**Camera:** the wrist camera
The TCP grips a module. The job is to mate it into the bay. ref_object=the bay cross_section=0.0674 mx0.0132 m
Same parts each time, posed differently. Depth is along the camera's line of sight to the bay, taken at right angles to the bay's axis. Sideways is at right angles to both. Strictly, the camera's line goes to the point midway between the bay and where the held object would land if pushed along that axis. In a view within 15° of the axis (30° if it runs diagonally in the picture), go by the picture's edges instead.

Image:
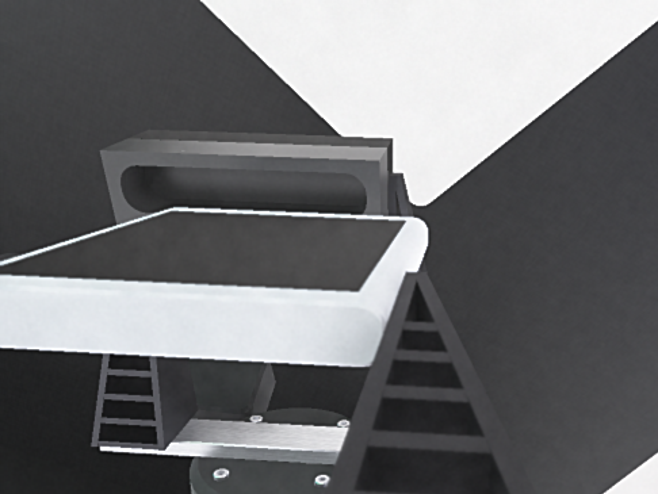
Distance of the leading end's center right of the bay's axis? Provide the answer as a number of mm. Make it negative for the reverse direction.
20.5
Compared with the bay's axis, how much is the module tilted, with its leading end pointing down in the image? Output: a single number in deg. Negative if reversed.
9
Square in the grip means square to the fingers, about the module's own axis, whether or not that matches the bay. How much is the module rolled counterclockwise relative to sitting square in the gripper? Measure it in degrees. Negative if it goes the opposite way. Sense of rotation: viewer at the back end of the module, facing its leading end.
0
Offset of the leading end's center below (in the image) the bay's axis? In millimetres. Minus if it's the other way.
1.8
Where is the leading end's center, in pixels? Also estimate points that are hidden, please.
(295, 231)
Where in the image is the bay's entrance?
(242, 193)
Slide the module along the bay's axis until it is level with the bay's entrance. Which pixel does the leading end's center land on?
(318, 201)
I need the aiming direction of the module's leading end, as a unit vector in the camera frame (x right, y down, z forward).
[0.06, -0.32, 0.95]
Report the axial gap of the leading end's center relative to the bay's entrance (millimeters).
23.3 mm

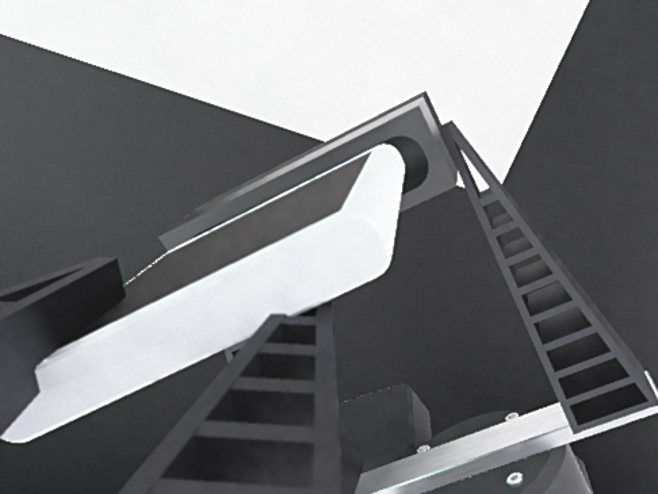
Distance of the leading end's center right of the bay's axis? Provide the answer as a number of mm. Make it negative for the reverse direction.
-3.0
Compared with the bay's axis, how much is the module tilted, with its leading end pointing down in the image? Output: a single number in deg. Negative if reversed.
4
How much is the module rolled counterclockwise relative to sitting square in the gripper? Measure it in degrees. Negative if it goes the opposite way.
27
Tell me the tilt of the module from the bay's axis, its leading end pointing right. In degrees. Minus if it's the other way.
-4
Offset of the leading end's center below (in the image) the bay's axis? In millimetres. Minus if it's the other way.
-1.6
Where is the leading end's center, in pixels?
(280, 216)
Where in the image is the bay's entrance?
(303, 212)
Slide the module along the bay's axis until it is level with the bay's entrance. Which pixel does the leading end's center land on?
(290, 205)
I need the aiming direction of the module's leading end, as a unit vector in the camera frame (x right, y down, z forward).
[-0.02, -0.39, 0.92]
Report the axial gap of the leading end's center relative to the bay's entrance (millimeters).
8.8 mm

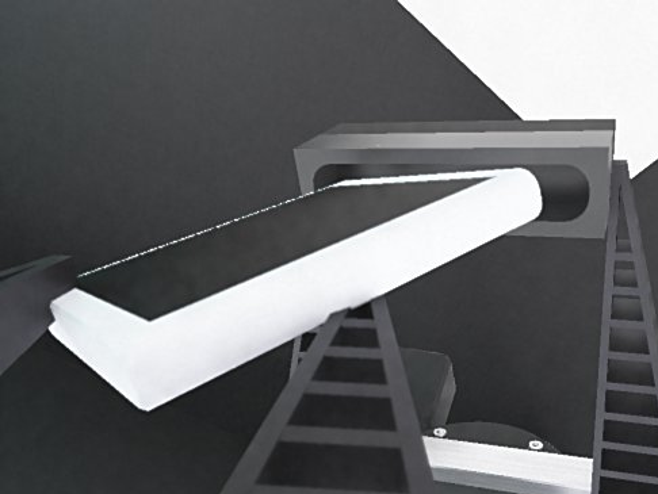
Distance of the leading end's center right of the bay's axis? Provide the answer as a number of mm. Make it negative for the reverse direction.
1.5
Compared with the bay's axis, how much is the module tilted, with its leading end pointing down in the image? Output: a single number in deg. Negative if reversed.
-5
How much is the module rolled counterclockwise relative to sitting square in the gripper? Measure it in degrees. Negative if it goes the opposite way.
21
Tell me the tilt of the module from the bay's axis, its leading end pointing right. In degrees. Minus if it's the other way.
30
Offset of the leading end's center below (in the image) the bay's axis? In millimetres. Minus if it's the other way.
-5.1
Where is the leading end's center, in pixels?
(425, 196)
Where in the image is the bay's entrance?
(442, 191)
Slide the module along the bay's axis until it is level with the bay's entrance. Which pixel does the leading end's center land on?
(448, 171)
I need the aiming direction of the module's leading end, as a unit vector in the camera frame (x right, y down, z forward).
[0.73, -0.41, 0.54]
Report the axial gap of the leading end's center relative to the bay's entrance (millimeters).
18.0 mm

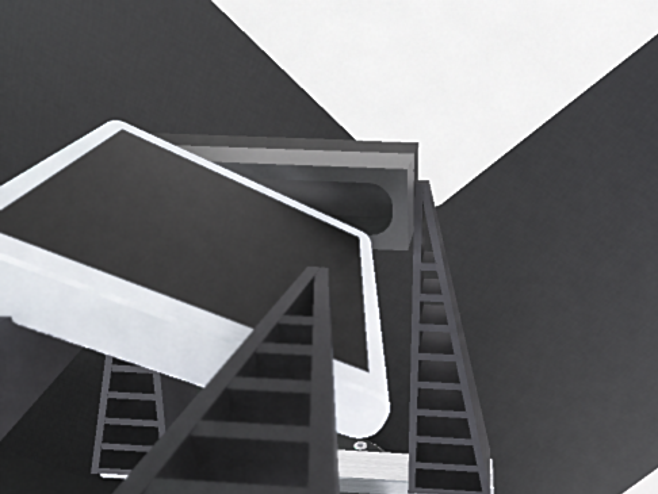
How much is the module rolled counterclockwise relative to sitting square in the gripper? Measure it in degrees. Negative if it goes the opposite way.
-28
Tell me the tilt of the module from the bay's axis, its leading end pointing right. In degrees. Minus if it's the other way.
-12
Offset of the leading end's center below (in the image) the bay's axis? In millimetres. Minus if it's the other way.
-4.3
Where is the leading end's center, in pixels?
(244, 197)
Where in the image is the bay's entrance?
(256, 205)
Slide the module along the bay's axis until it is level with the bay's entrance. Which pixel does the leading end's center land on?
(254, 187)
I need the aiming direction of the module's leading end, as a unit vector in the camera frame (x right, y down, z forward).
[-0.13, -0.47, 0.87]
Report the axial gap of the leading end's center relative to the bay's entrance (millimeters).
7.6 mm

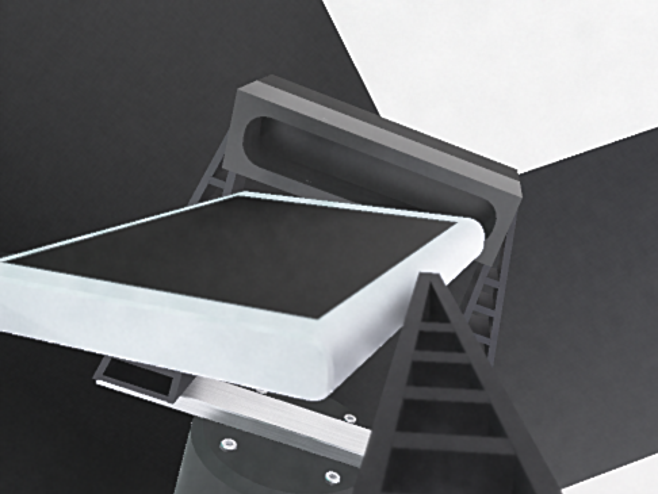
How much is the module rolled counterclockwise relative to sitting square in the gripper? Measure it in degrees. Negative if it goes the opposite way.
-1
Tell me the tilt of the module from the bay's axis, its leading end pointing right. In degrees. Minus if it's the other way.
17
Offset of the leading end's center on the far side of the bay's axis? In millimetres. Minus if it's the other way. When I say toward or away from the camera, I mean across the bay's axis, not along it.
4.0
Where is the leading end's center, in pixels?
(352, 223)
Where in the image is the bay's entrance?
(371, 182)
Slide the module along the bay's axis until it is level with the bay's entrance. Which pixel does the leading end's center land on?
(366, 197)
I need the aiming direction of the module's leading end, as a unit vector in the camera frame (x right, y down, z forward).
[0.33, -0.35, 0.88]
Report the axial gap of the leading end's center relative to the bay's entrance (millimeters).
19.8 mm

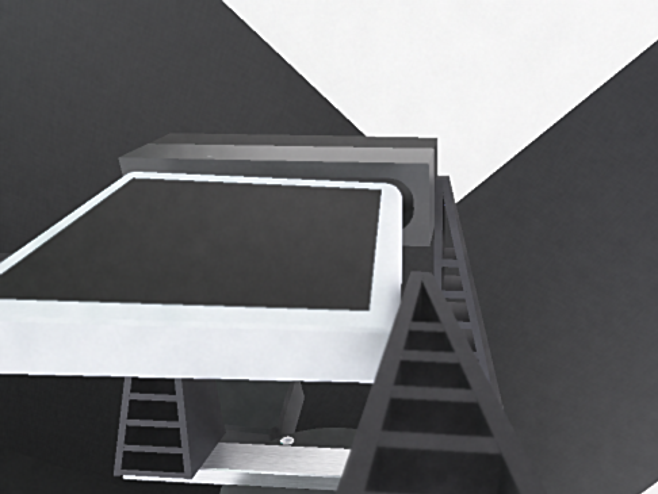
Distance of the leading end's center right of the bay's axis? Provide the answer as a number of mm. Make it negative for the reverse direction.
-0.2
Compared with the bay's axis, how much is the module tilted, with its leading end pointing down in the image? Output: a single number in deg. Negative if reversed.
0
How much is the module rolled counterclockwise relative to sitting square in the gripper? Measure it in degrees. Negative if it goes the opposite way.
-2
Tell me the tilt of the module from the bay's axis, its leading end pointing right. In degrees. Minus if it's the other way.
-7
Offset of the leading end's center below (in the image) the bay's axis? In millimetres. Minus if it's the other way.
-3.6
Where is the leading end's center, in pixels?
(264, 196)
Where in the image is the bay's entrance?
(276, 202)
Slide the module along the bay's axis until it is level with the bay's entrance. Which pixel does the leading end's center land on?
(273, 188)
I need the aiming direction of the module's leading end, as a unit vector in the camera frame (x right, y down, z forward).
[-0.05, -0.48, 0.88]
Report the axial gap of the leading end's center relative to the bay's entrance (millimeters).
6.5 mm

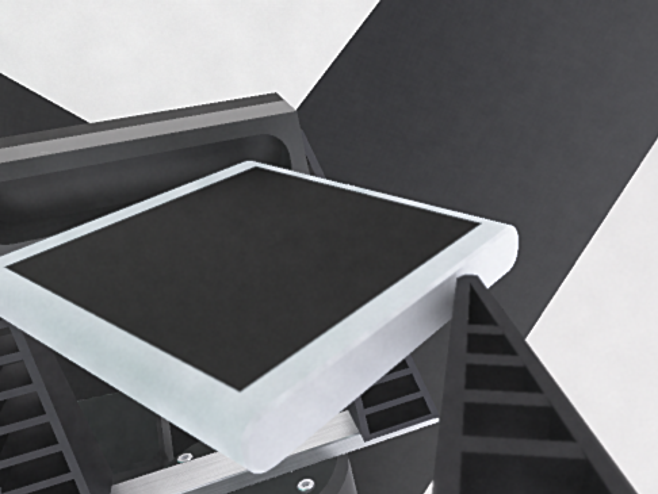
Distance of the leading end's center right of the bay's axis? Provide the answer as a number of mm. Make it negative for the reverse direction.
0.2
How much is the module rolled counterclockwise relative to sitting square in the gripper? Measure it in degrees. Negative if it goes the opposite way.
6
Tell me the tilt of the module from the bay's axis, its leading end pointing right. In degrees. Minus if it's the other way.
-32
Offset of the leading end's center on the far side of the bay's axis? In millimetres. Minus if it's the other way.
2.9
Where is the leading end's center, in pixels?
(140, 224)
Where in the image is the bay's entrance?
(140, 187)
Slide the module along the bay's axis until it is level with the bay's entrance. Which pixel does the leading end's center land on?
(140, 200)
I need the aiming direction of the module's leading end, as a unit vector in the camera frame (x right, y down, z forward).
[-0.82, -0.29, 0.50]
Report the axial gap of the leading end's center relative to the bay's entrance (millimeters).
16.8 mm

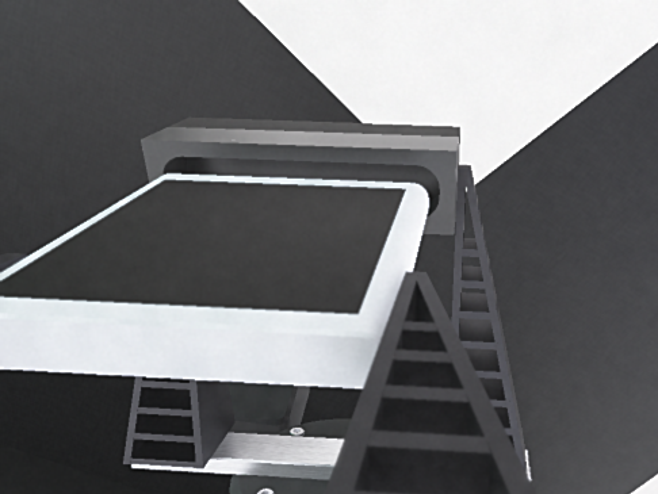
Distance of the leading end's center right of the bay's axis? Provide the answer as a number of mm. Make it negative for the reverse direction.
0.0
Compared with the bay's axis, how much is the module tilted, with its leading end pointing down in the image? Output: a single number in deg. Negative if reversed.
0
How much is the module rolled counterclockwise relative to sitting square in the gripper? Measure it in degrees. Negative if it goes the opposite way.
0
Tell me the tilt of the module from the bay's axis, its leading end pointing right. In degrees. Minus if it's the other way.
0
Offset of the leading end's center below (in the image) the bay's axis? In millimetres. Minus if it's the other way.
0.0
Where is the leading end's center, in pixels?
(292, 196)
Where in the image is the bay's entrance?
(300, 188)
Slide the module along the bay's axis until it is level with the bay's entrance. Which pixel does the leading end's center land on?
(300, 188)
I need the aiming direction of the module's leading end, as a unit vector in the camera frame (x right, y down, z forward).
[0.07, -0.48, 0.88]
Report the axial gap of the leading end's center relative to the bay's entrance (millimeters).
6.9 mm
